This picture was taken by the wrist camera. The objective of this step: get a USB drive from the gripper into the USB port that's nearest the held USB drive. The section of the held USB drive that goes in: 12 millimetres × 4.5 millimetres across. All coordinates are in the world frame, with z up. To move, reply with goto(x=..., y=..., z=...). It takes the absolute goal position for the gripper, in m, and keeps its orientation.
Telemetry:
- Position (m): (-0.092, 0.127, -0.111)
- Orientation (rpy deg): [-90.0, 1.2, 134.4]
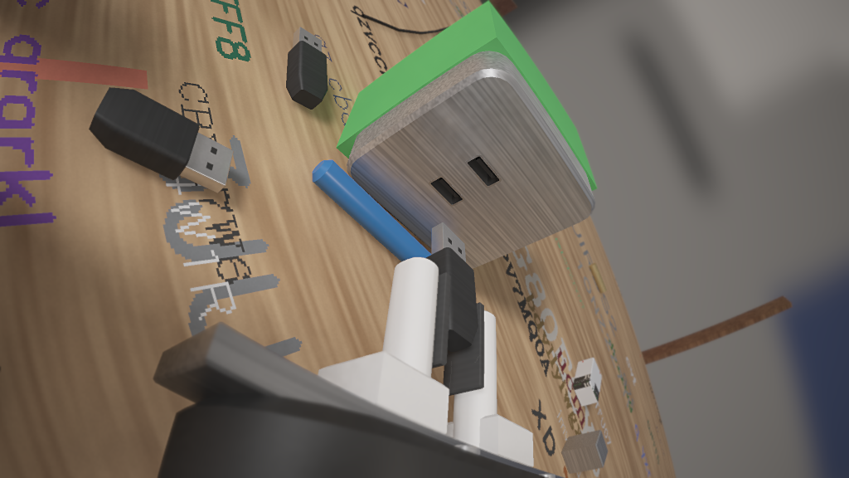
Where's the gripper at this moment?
(-0.092, 0.127, -0.111)
